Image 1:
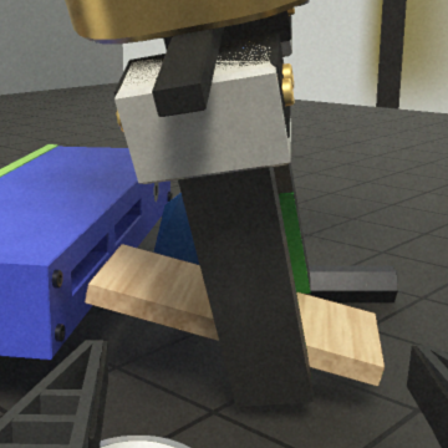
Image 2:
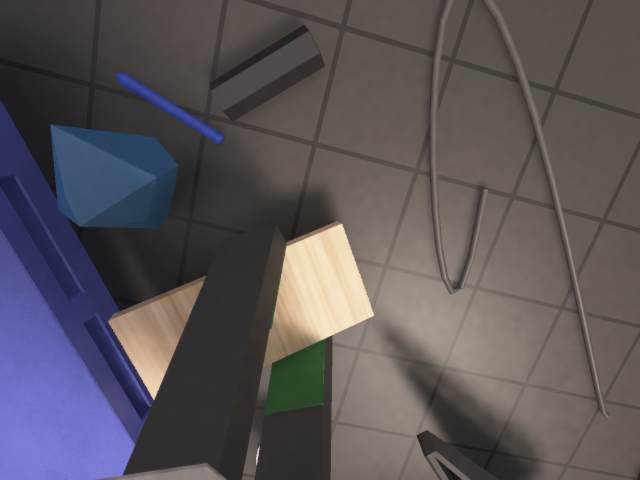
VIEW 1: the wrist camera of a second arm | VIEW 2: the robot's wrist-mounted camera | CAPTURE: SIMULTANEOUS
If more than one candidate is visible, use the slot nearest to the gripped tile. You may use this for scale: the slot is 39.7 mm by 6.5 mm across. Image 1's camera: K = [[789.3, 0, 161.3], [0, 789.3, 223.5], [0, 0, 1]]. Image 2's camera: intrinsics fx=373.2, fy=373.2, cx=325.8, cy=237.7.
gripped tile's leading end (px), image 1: [104, 271]
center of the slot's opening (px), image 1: [91, 261]
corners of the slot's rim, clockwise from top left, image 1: [108, 233], [108, 252], [72, 293], [71, 272]
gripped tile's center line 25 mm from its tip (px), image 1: [182, 292]
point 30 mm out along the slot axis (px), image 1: [187, 266]
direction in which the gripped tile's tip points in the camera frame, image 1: [-0.96, -0.26, 0.12]
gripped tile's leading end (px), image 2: [137, 365]
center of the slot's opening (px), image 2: [120, 368]
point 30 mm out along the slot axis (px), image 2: [201, 341]
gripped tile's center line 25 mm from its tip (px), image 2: [206, 334]
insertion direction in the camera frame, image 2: [-0.95, 0.32, 0.06]
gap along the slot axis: 4.6 mm
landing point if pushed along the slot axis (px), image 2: [125, 369]
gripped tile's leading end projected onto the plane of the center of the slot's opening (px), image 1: [90, 270]
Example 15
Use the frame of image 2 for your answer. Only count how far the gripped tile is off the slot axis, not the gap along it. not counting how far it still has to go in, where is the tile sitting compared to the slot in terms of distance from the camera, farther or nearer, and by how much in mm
farther, 2.8 mm
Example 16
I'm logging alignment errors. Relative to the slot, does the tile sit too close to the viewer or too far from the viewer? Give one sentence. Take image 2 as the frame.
It sits too far from the viewer.
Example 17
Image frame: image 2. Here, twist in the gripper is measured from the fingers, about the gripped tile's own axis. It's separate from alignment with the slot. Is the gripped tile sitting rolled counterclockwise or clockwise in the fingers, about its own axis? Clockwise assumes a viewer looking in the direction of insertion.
clockwise
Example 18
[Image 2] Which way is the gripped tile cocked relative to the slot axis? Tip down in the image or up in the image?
down
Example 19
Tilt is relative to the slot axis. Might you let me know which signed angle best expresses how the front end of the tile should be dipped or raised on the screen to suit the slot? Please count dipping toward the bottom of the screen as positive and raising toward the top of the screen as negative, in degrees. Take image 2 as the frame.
-6°
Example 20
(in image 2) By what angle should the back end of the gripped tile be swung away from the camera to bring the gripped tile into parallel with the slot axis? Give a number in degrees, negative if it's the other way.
-12
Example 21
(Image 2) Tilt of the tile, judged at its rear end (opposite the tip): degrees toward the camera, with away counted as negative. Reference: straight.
-12°
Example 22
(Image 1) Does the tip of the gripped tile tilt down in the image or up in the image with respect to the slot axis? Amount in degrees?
12 deg up
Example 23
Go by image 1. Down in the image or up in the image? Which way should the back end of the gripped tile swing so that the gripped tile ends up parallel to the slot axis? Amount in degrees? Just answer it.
12 deg up
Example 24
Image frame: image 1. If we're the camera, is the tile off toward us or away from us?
toward us
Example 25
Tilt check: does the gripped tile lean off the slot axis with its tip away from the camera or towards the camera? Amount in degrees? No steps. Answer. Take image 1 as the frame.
5 deg towards
